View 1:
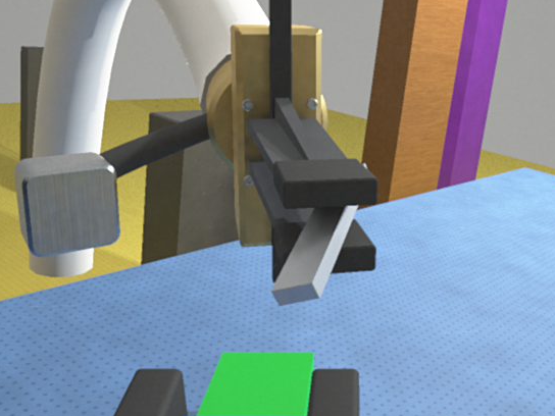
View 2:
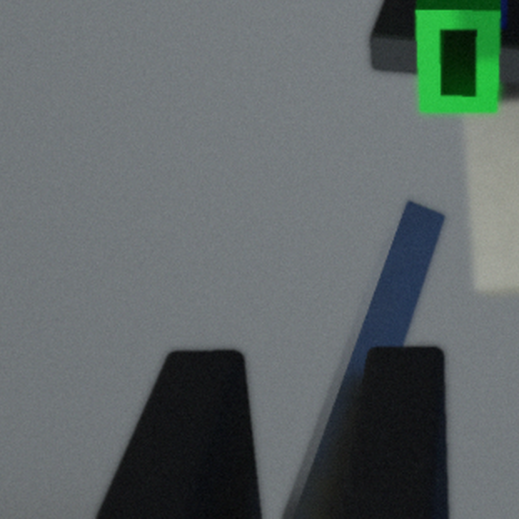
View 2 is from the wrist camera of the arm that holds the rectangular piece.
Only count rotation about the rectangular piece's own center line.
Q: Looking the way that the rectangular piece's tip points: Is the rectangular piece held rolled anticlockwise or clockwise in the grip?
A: Clockwise

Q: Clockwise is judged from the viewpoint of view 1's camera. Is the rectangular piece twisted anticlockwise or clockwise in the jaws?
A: Anticlockwise

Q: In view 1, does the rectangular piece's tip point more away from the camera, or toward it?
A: Toward

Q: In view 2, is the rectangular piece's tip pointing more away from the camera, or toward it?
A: Away

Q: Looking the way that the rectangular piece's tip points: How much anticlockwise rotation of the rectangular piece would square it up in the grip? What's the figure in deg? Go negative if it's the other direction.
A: 20

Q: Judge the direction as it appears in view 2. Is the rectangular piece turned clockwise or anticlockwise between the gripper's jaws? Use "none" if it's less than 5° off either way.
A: Clockwise
